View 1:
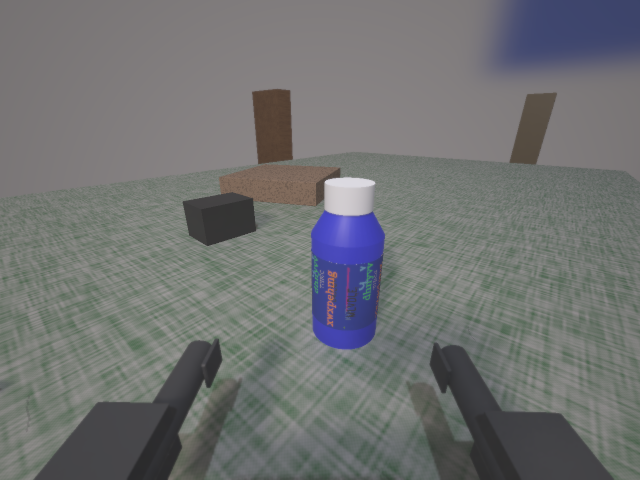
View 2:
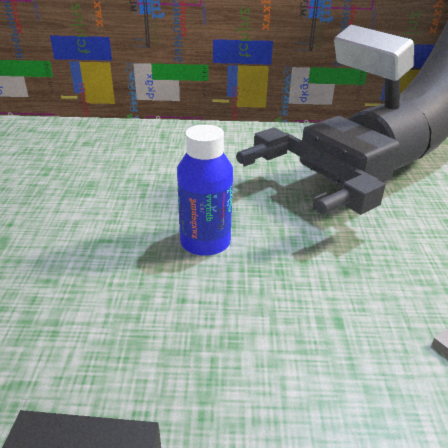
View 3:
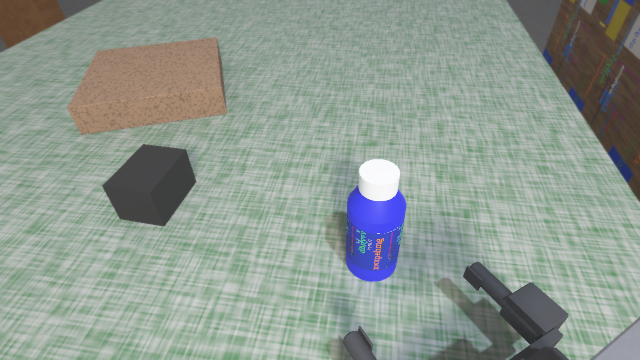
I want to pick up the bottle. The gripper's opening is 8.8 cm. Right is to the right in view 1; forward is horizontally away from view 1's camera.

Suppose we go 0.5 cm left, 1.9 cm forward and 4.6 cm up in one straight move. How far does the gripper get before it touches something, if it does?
All the way
